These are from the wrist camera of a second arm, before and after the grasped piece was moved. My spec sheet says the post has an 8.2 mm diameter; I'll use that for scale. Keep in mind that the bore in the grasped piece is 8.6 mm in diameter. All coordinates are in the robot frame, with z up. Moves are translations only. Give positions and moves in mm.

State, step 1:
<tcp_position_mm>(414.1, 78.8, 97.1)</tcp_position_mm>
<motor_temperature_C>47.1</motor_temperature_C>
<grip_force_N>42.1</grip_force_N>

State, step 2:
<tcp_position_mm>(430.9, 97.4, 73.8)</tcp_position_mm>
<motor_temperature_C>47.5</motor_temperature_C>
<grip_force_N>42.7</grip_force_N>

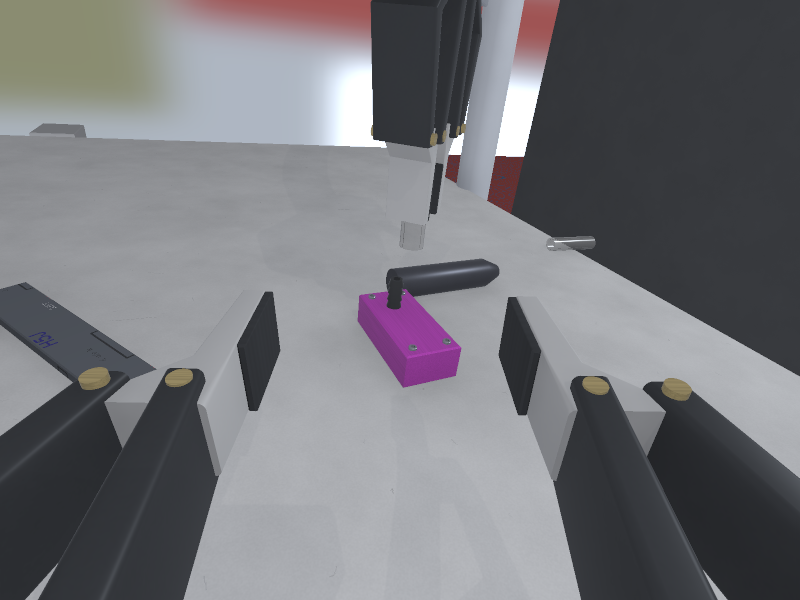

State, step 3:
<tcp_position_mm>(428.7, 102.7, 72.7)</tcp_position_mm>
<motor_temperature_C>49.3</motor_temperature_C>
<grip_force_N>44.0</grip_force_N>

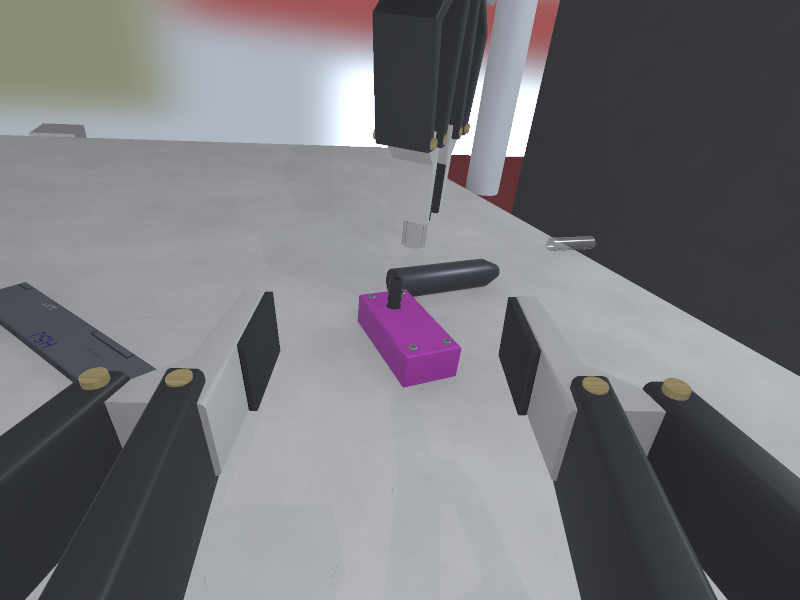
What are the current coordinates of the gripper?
(428.7, 102.7, 72.7)
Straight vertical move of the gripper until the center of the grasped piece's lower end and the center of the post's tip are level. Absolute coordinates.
(428.7, 102.7, 51.6)
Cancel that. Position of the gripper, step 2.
(430.9, 97.4, 73.8)
